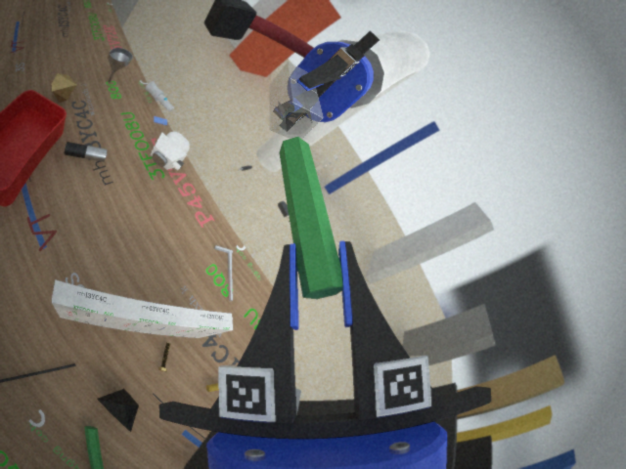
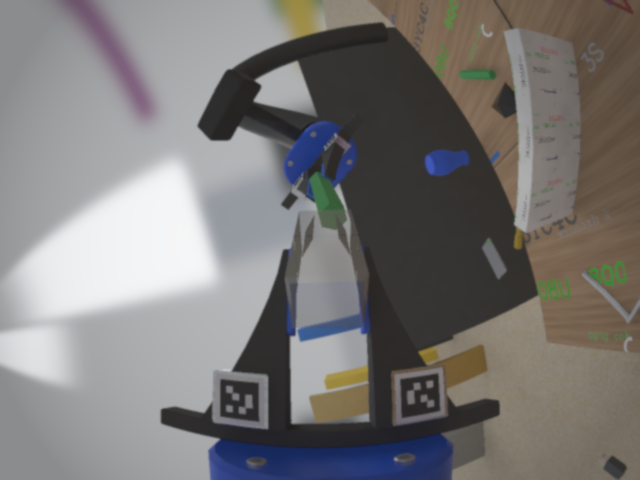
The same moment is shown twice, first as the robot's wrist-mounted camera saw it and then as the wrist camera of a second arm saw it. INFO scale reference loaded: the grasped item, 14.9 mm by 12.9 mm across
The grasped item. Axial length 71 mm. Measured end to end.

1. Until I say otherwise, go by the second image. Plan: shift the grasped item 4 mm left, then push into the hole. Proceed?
Not yet. Swing the grasped item's tail end 6 degrees right, pivoting on its tip. Roll it 18 degrees clockwise, as seen from its tail end. Then make that move, and slide it straight in.
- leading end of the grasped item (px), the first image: [293, 147]
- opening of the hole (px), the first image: [296, 124]
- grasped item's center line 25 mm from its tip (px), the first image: [301, 186]
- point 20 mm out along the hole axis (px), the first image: [299, 151]
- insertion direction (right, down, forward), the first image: [-0.12, -0.91, 0.40]
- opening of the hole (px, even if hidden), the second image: [325, 230]
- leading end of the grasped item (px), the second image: [332, 217]
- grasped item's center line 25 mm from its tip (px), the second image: [326, 200]
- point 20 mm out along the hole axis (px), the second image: [324, 213]
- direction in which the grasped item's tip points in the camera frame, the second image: [0.10, 0.46, -0.88]
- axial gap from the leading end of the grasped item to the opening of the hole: 14 mm
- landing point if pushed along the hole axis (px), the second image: [334, 229]
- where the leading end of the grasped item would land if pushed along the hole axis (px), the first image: [291, 128]
